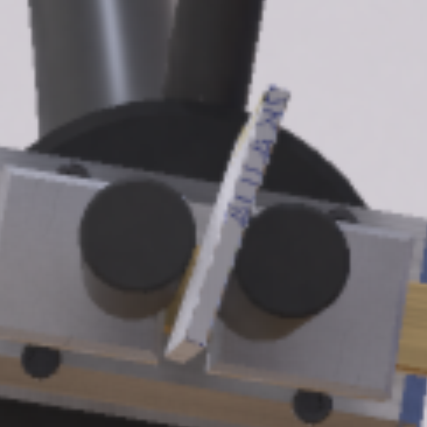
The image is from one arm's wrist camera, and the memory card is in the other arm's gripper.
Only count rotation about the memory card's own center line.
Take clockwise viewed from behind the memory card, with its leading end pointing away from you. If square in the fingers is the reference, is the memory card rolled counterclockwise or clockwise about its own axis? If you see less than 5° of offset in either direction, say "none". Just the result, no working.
counterclockwise
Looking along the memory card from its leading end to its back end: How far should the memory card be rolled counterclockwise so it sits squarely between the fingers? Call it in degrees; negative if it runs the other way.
9
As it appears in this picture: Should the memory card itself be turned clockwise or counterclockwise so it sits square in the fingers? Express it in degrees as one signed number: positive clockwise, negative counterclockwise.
-9
